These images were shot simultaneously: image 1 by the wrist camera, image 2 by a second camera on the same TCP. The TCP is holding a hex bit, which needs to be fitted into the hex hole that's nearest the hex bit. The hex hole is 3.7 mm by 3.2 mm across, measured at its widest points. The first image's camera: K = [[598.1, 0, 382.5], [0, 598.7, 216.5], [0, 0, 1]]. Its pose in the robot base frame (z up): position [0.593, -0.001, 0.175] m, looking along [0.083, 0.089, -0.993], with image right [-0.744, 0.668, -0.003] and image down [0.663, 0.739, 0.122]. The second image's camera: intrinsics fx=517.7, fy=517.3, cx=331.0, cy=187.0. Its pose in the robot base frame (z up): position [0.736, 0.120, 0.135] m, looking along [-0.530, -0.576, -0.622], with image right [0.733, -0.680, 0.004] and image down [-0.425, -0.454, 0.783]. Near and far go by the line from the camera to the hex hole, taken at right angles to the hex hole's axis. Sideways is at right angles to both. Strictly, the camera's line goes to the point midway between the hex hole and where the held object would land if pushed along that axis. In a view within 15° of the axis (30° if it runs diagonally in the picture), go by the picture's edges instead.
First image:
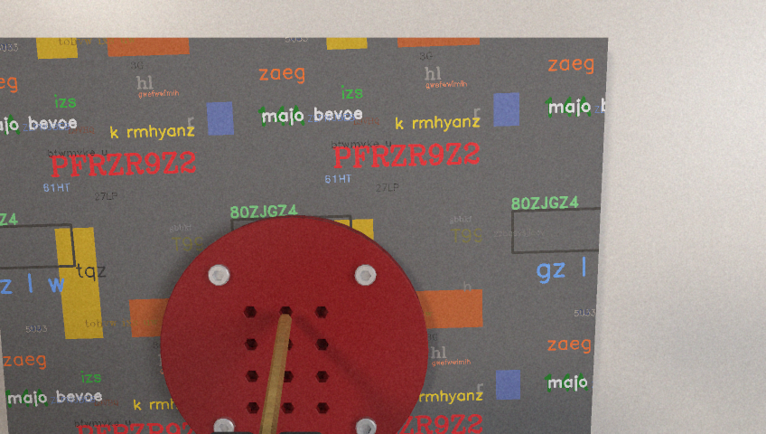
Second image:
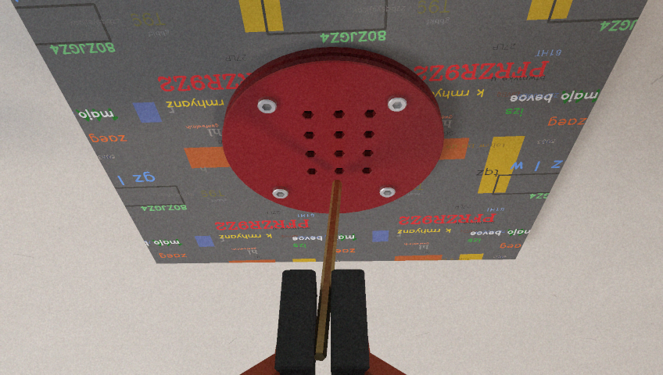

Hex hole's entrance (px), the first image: (285, 312)
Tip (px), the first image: (285, 318)
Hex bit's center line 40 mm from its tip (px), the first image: (268, 425)
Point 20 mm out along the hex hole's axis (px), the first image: (271, 335)
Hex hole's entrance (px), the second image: (339, 171)
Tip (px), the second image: (337, 182)
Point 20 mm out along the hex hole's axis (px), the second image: (340, 217)
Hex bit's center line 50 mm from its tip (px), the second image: (326, 290)
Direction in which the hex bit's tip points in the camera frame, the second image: [0.07, -0.58, 0.81]
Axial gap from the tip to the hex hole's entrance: 5.3 mm
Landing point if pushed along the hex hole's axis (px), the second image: (337, 171)
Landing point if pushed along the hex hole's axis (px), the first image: (288, 312)

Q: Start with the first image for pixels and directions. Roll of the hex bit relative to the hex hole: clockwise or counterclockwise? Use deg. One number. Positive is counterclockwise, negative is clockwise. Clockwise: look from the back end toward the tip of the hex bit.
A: 0

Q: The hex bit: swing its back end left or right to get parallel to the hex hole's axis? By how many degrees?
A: Left, 11 deg

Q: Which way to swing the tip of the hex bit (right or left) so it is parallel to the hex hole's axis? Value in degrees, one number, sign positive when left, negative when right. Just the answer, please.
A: -11

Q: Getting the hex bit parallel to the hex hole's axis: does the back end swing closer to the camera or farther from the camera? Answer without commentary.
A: Closer

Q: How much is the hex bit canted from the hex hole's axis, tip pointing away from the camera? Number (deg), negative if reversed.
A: -12

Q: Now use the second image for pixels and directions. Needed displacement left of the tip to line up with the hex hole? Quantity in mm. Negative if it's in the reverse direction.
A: -0.8

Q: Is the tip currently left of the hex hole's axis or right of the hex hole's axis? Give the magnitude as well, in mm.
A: Left, 0.8 mm
